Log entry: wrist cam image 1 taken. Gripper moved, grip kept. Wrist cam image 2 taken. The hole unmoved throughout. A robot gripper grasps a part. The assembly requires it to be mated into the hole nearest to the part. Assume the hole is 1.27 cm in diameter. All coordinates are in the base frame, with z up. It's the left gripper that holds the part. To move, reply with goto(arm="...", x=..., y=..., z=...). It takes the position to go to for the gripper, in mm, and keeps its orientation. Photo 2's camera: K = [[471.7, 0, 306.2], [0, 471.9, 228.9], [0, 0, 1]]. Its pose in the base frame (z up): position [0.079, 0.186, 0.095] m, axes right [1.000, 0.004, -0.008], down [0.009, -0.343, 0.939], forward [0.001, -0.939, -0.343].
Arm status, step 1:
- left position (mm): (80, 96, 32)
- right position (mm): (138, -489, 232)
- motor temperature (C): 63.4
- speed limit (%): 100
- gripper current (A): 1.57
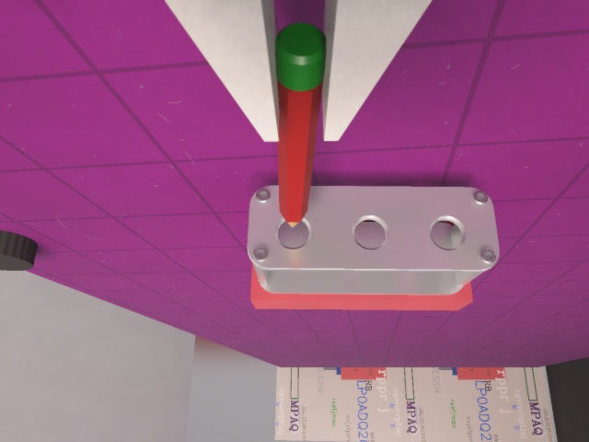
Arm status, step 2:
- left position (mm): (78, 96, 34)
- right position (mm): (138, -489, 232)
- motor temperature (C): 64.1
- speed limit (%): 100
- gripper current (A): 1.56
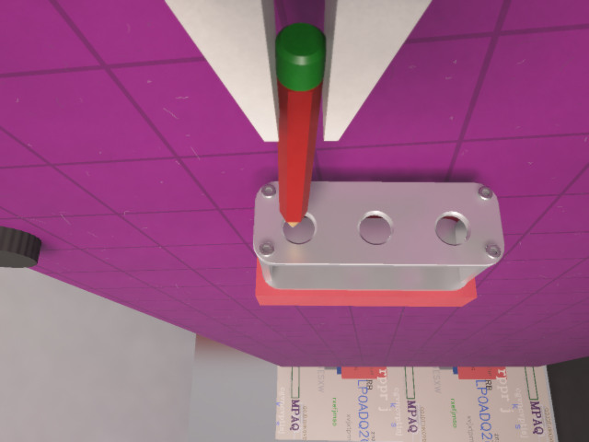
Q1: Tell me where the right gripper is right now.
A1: (138, -489, 232)

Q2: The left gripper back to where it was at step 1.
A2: goto(arm="left", x=80, y=96, z=32)

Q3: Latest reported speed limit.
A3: 100%
